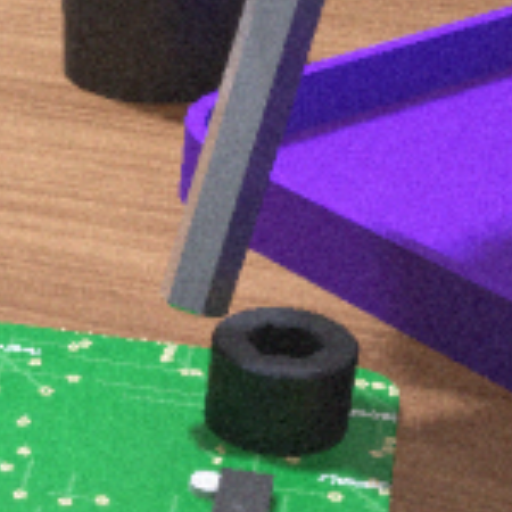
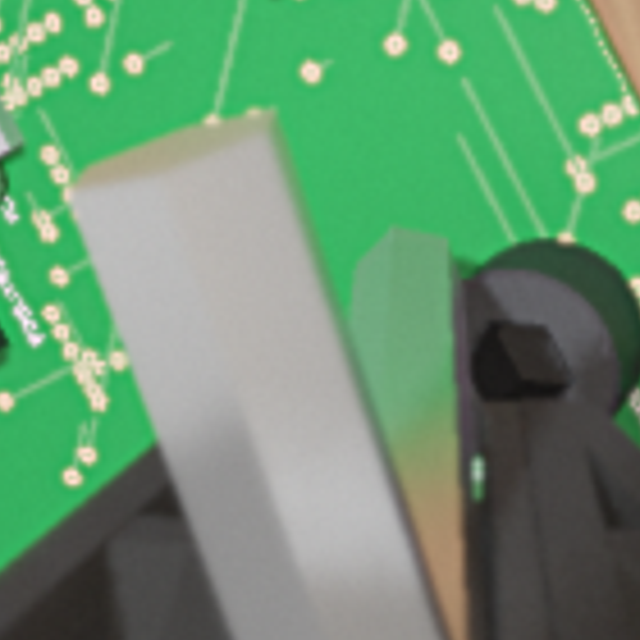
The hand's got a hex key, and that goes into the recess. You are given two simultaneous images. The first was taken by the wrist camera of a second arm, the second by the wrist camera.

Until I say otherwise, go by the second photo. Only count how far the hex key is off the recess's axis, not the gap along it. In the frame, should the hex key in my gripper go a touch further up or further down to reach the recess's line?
down
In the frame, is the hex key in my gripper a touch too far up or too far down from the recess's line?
up
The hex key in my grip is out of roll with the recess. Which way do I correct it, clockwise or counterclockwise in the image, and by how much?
Counterclockwise, by 12°.
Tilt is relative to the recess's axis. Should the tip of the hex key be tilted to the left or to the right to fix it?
The tip should be tilted to the right.
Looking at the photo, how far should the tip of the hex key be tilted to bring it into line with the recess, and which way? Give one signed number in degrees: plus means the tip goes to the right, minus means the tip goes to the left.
19°
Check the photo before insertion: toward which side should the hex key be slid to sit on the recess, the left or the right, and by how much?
The right, 7 mm
